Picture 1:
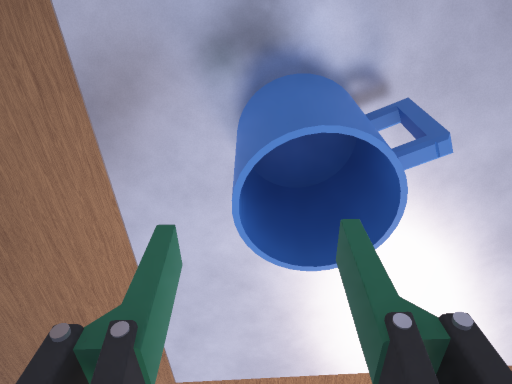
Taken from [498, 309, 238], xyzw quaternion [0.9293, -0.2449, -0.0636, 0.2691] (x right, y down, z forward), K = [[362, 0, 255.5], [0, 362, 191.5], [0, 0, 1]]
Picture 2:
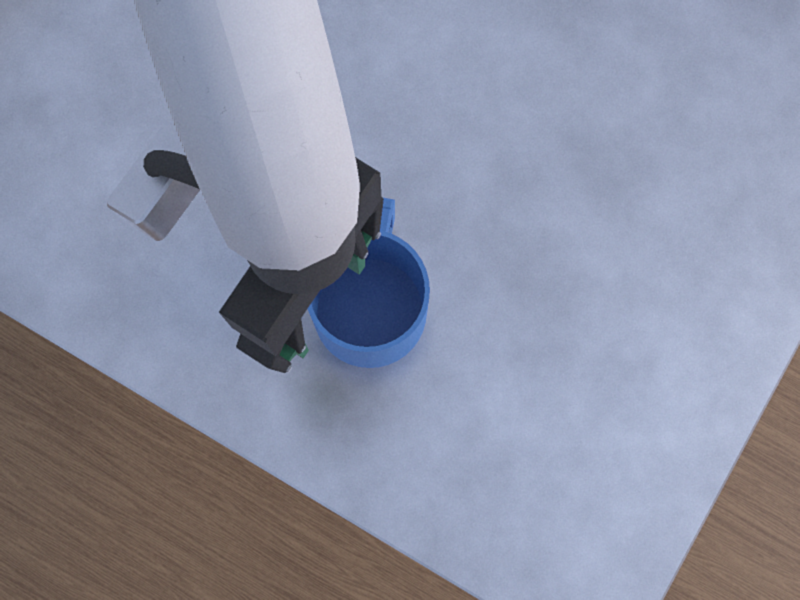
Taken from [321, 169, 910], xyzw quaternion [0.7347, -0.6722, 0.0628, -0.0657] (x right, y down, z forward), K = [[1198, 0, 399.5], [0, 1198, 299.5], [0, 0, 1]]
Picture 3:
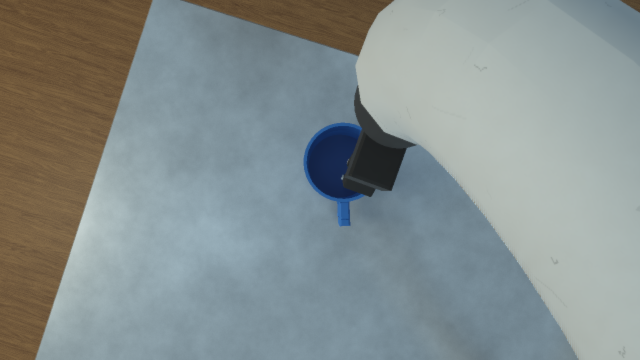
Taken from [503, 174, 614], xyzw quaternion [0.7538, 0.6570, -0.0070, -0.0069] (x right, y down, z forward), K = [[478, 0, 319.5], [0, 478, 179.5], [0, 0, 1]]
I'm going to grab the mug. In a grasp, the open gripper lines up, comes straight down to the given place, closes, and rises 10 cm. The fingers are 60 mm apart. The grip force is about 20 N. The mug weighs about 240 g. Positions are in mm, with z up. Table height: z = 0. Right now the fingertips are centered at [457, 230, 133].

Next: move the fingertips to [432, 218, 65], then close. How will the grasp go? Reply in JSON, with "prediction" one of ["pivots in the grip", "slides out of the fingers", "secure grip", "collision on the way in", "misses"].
{"prediction": "secure grip"}
